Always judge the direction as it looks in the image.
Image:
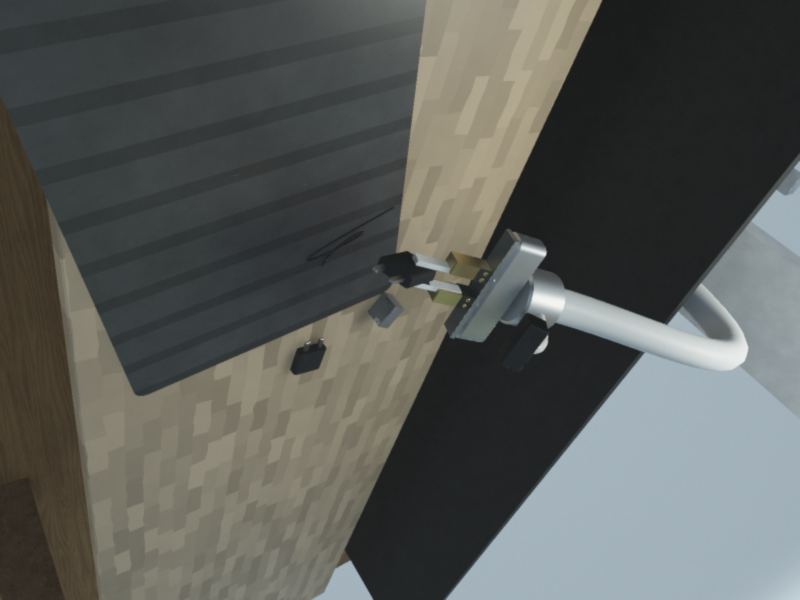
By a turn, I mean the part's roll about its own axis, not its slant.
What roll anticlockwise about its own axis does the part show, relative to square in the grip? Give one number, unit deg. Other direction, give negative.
9.4
